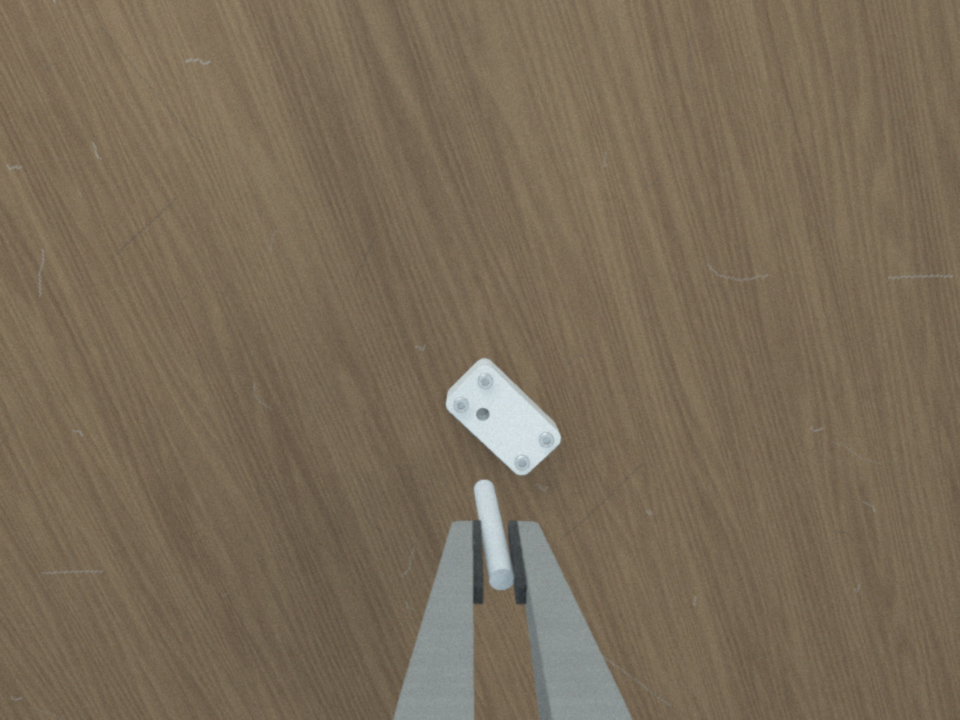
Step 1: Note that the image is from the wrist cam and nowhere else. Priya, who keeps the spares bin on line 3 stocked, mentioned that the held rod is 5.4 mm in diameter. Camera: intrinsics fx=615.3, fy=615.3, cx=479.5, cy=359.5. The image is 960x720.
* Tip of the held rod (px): [484, 488]
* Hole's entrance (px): [482, 414]
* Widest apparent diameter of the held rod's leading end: 20 px
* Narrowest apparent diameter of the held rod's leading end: 18 px
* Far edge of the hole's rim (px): [483, 421]
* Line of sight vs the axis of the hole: 18°
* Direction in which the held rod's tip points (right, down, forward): [-0.10, -0.32, 0.94]
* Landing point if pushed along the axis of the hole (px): [479, 401]

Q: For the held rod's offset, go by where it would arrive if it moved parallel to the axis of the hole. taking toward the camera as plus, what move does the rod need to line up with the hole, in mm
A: -5.6 mm

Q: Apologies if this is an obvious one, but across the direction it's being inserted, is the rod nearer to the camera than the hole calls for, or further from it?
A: nearer

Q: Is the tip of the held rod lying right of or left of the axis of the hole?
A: Left

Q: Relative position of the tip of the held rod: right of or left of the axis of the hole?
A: Left

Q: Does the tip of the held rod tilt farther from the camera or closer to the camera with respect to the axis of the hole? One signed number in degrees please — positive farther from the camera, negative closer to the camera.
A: -6

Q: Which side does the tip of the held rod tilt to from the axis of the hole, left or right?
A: Left

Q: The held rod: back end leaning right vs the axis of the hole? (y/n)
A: Yes
